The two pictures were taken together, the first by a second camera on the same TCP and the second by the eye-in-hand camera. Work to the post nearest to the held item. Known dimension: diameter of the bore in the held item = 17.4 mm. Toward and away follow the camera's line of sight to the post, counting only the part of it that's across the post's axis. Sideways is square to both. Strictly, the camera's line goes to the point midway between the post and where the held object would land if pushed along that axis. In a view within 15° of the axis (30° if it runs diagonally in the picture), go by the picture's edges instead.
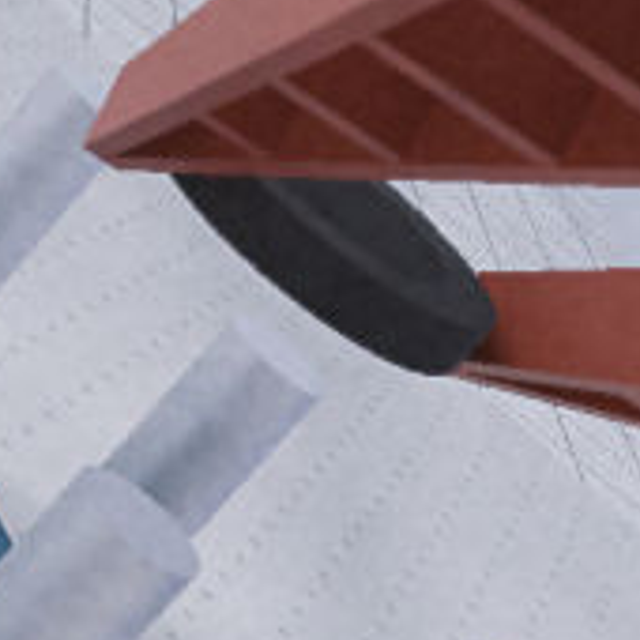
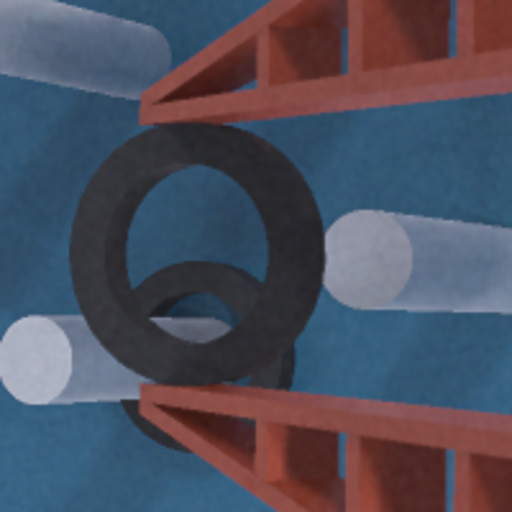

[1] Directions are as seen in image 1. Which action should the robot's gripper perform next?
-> Move the held item 4.0 mm right and 7.1 mm towards the camera. Then slide it straight on.
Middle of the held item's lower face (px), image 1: (303, 247)
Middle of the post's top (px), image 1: (140, 520)
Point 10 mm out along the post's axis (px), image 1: (239, 411)
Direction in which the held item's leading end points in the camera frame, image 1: [-0.58, 0.74, 0.34]
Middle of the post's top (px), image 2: (364, 259)
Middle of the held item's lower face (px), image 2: (204, 254)
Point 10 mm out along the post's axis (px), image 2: (323, 256)
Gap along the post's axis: 19.3 mm
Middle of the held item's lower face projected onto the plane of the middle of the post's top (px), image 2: (291, 260)
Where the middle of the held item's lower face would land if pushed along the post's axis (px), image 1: (117, 455)
